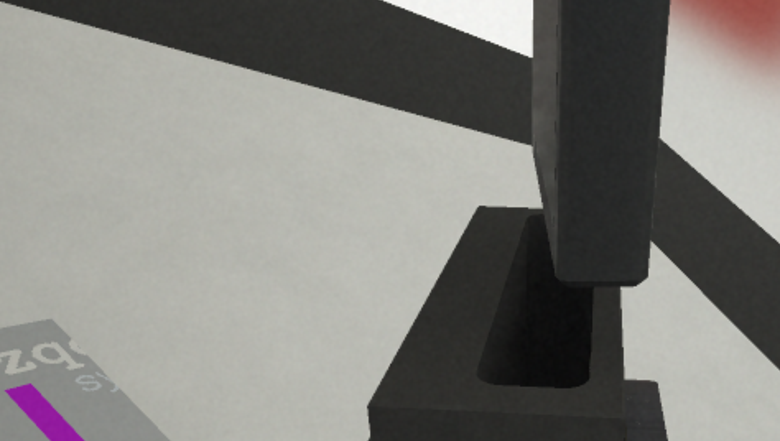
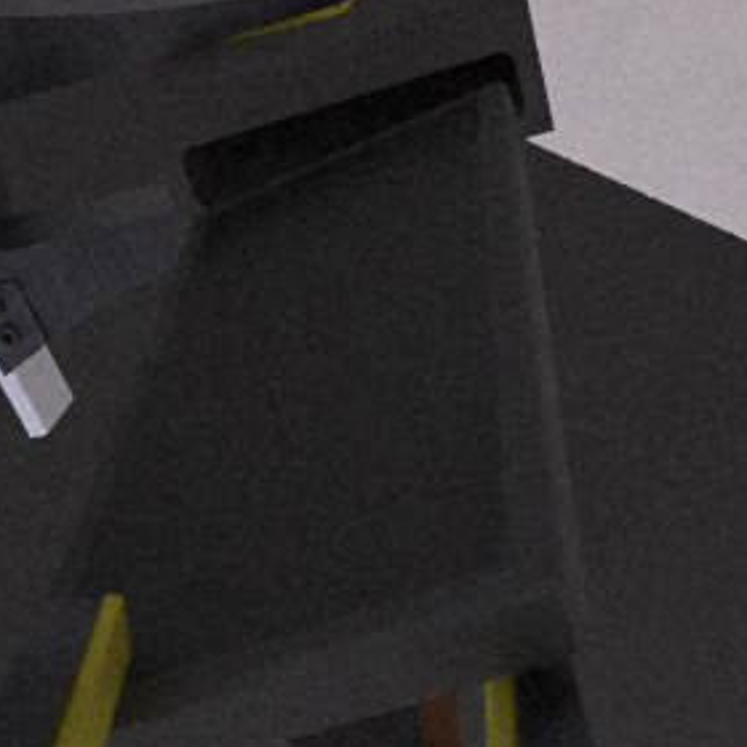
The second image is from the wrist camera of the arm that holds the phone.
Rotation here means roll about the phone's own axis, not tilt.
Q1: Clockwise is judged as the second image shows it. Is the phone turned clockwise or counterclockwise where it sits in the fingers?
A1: Counterclockwise
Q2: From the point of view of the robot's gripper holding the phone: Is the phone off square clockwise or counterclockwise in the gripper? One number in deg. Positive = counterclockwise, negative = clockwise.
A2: 26
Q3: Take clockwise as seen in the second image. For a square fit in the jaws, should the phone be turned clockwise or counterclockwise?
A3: Clockwise
